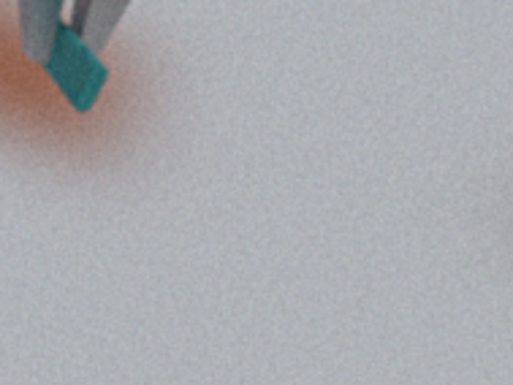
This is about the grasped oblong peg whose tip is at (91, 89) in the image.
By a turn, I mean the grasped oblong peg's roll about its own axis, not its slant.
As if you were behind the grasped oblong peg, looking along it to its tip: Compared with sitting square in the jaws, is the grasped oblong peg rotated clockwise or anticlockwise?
anticlockwise
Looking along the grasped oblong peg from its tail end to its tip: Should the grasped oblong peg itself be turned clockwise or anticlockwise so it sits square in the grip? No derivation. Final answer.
clockwise
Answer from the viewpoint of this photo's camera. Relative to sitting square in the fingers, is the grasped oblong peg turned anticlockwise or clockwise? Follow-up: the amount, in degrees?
14.7° clockwise
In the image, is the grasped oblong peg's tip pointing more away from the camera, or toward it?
toward
